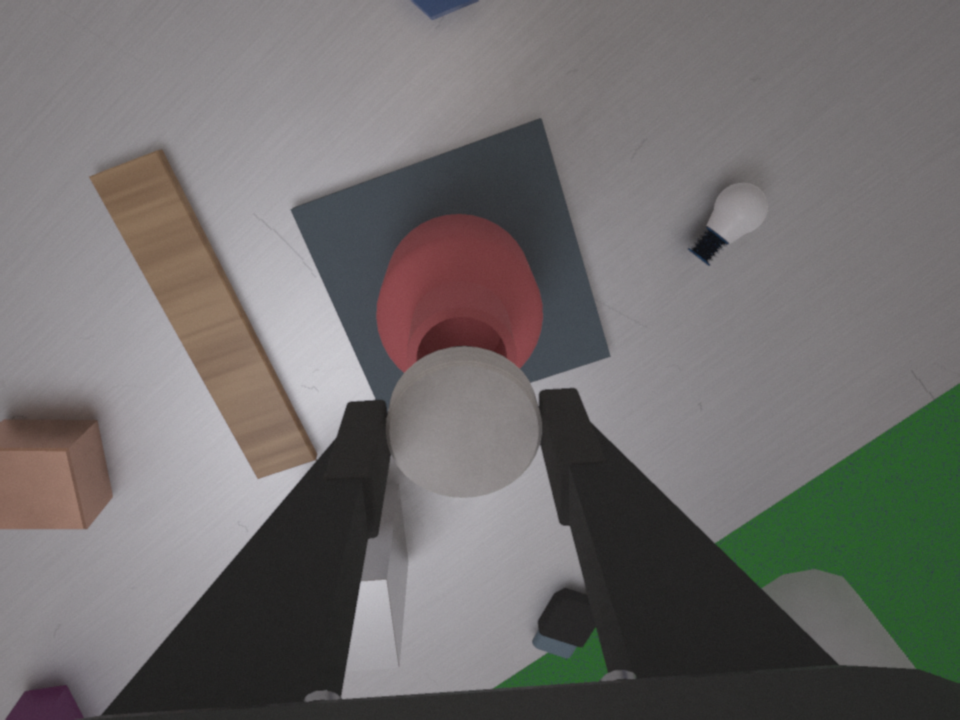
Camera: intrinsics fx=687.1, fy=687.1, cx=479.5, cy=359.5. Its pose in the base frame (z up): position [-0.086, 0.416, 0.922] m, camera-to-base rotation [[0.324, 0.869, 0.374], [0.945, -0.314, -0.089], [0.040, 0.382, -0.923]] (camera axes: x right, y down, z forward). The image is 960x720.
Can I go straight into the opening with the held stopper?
Yes. It's lined up and straight, so guide it straight in.
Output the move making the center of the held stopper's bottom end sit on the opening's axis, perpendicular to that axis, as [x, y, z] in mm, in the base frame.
[0.0, 0.0, 0.0]
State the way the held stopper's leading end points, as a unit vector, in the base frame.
[-0.01, 0.01, -1.00]
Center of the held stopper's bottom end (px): (463, 384)
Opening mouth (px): (461, 360)
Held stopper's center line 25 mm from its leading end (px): (464, 426)
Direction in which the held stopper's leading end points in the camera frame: [-0.03, -0.39, 0.92]
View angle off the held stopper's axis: 25°
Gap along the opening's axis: 18.8 mm
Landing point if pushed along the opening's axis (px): (461, 360)
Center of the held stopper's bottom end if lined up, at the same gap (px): (462, 384)
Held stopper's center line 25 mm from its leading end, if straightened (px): (464, 425)
